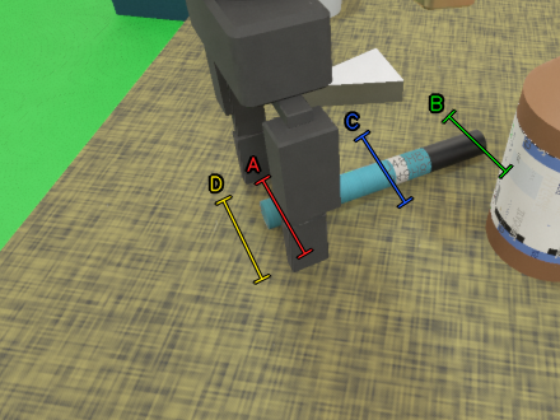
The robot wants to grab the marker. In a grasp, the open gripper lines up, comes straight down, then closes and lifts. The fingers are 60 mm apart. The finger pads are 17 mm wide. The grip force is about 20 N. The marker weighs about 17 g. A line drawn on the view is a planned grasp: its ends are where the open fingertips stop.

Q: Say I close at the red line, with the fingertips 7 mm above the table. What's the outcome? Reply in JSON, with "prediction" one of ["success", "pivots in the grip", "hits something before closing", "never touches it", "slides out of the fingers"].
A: {"prediction": "success"}
